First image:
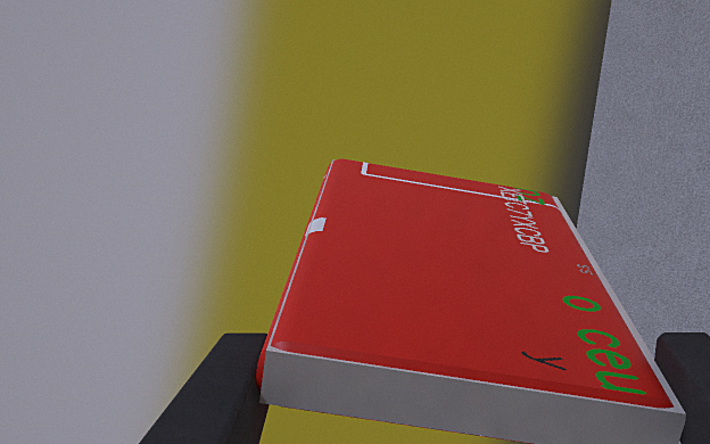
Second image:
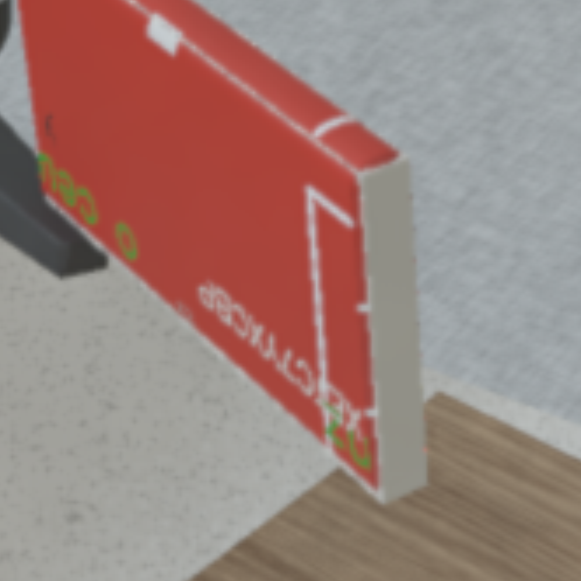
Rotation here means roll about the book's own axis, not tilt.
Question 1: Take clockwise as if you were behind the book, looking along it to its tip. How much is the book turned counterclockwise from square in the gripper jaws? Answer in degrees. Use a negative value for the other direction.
-10
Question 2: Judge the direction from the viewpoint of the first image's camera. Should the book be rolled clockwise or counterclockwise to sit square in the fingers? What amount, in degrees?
Counterclockwise, 10°
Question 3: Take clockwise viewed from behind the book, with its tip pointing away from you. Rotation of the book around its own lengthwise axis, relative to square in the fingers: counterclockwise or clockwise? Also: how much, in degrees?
Clockwise, 10°
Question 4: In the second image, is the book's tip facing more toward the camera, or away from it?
Toward
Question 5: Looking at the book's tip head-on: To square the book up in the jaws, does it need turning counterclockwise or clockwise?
Clockwise
